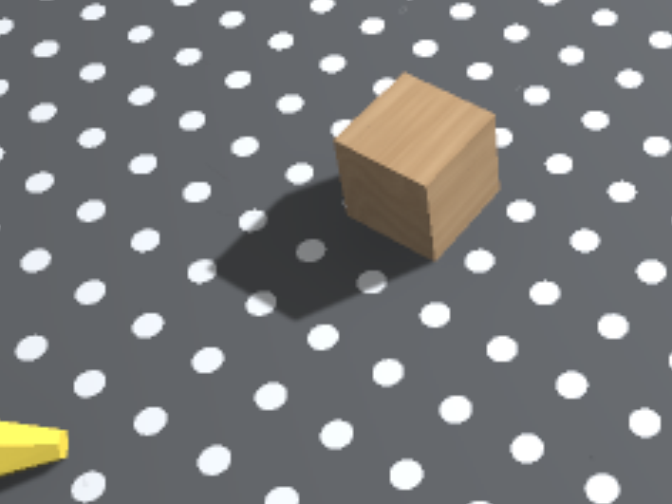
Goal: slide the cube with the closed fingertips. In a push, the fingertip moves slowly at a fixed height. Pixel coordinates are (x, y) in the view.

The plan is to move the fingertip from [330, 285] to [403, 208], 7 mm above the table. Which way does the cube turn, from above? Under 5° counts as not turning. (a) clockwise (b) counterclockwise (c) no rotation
c
